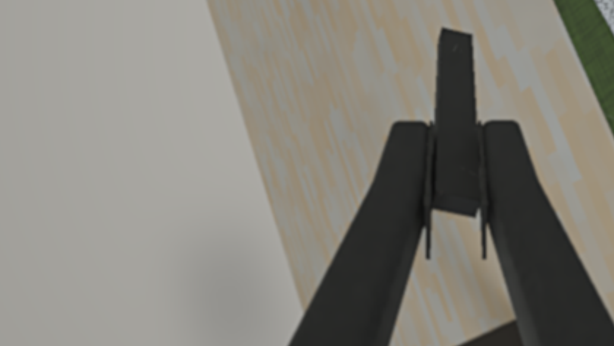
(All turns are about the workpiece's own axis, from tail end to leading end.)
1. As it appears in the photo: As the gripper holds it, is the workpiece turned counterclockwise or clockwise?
Clockwise
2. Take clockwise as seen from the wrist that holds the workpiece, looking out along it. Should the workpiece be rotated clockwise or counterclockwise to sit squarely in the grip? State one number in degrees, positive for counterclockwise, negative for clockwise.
15
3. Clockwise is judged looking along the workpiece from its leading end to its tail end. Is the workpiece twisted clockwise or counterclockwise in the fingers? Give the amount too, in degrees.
Counterclockwise, 15 degrees
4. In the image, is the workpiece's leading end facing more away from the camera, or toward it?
Away
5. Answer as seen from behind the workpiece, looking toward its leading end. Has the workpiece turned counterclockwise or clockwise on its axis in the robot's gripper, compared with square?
Clockwise
